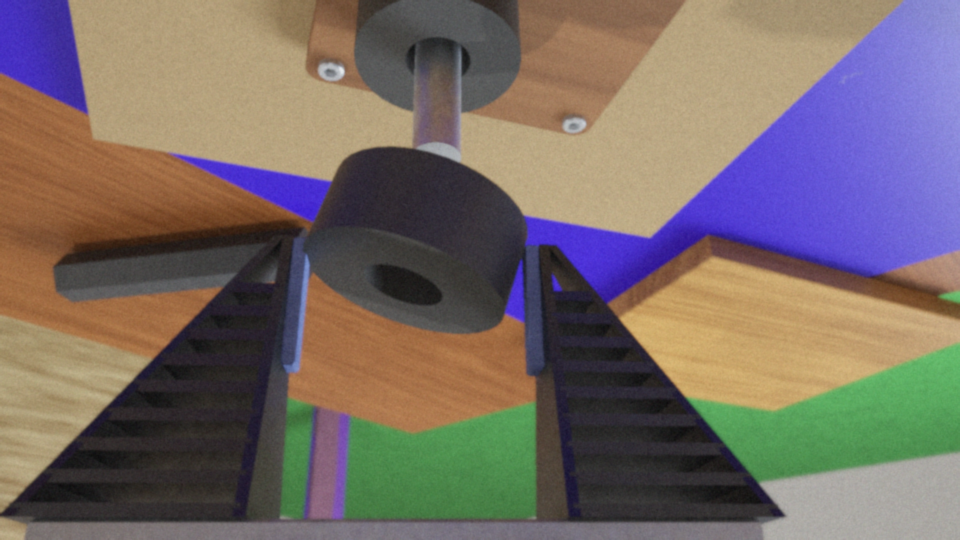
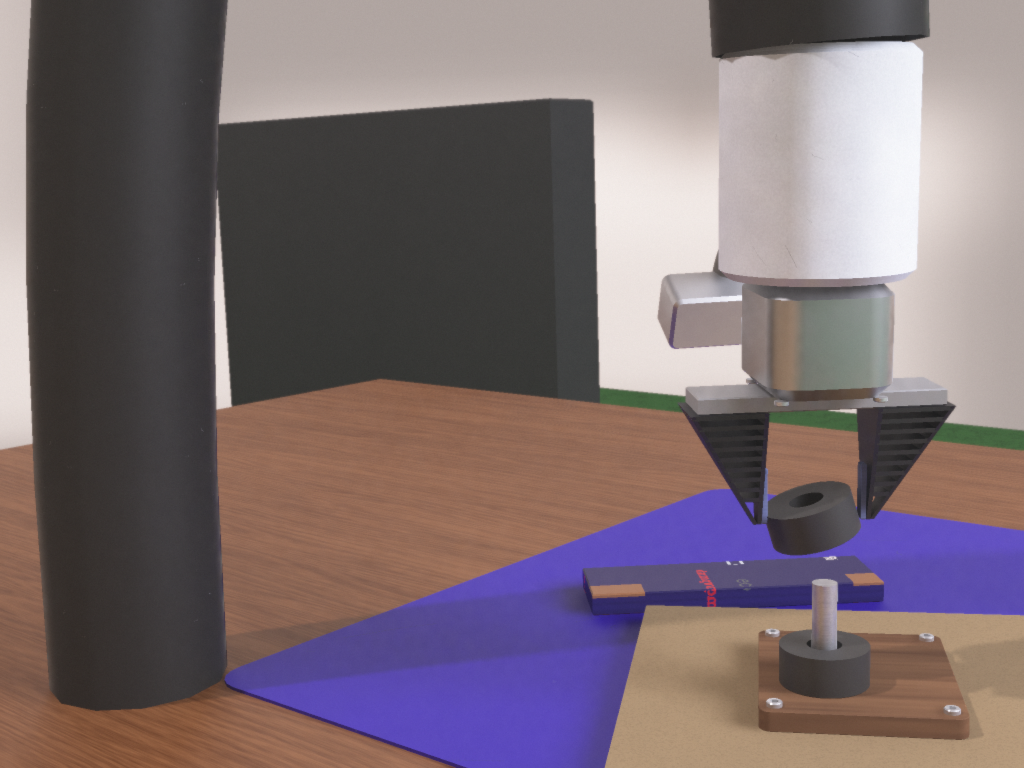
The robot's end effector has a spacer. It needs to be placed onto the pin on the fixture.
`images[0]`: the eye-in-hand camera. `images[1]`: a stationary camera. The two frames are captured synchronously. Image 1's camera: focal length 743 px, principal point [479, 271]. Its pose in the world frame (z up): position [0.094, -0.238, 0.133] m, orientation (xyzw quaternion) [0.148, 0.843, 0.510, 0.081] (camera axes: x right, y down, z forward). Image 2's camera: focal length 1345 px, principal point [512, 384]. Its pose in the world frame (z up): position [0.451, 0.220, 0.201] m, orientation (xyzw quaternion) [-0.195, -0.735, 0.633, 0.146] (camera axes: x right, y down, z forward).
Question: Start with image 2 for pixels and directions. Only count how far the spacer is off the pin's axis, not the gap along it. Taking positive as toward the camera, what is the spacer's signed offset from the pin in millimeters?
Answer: -7 mm
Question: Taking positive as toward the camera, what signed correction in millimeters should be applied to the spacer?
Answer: +7 mm
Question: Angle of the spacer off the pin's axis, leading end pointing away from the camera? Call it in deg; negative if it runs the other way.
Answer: 7
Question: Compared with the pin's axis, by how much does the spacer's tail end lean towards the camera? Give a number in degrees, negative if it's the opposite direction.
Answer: 7
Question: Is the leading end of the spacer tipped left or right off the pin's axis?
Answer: Right
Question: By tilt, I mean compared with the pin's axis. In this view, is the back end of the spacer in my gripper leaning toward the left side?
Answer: Yes
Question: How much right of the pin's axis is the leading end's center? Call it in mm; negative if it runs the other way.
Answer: -3
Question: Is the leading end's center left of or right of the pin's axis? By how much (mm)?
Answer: 3 mm left
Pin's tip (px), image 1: [436, 157]
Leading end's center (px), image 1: [431, 209]
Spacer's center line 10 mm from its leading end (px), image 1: [411, 262]
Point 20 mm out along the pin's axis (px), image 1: [434, 255]
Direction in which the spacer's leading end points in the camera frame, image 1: [0.28, -0.86, 0.44]
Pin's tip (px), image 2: [824, 582]
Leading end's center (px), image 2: [816, 535]
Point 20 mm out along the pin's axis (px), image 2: [824, 528]
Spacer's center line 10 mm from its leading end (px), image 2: [809, 510]
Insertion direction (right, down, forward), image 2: [0.03, 0.99, 0.16]
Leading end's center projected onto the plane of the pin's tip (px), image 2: [816, 576]
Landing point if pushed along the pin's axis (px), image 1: [433, 132]
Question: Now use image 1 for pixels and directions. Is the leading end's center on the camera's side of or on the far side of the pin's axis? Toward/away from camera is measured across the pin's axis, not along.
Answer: Camera's side
